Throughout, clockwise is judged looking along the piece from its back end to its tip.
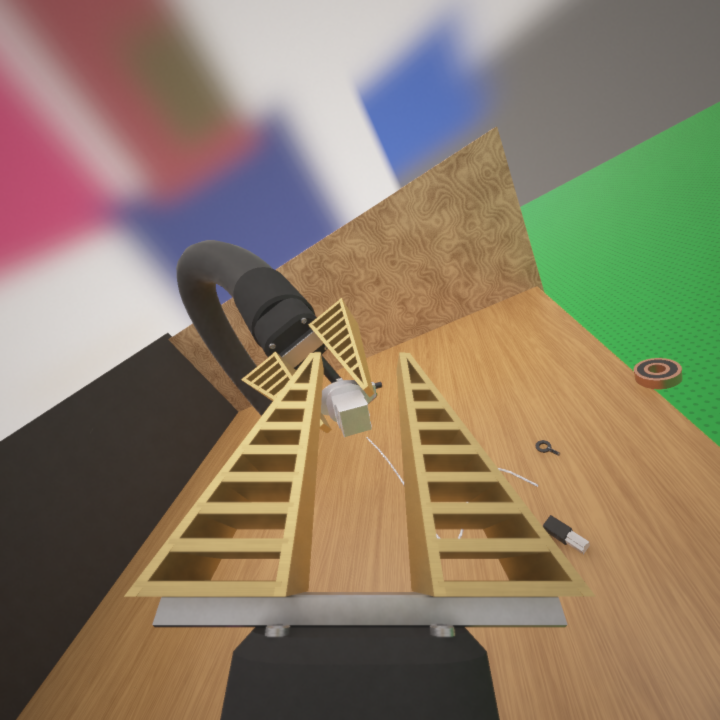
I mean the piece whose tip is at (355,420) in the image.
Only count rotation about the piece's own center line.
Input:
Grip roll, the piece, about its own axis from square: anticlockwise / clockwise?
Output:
anticlockwise

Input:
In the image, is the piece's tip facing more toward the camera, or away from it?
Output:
toward
